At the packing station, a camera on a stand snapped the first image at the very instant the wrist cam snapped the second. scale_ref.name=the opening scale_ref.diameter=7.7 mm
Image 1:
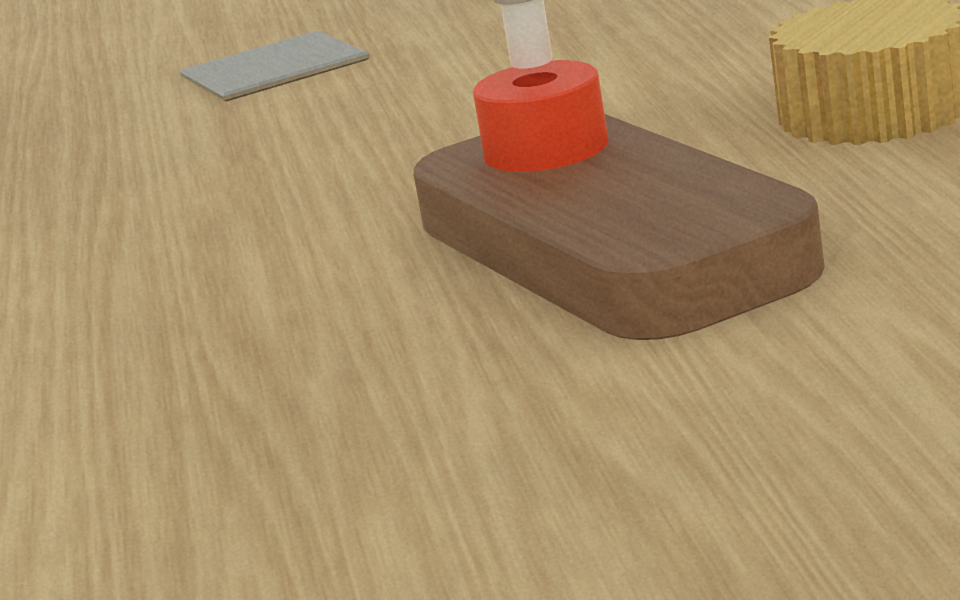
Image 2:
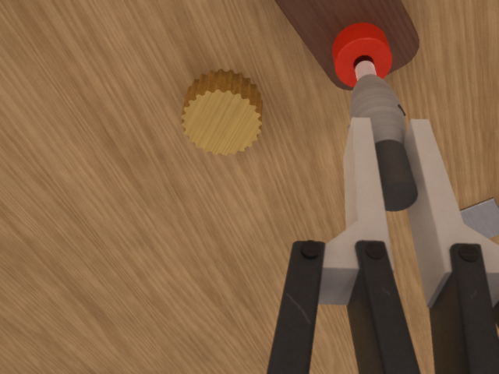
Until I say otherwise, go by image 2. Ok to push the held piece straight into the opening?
Yes. It's lined up and straight, so push it straight in.

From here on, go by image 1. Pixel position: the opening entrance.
(534, 79)

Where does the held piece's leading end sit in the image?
(531, 62)

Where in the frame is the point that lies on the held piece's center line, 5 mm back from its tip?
(527, 33)

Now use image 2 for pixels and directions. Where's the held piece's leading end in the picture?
(364, 68)

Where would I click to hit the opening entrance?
(363, 64)

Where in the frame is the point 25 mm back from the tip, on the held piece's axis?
(374, 107)

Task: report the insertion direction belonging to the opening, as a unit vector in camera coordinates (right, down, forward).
[0.03, -0.68, 0.73]

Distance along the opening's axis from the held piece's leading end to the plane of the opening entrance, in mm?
3.0 mm

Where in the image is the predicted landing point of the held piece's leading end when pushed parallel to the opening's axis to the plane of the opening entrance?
(363, 64)

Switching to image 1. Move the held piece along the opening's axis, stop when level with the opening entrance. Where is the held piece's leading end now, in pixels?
(534, 79)
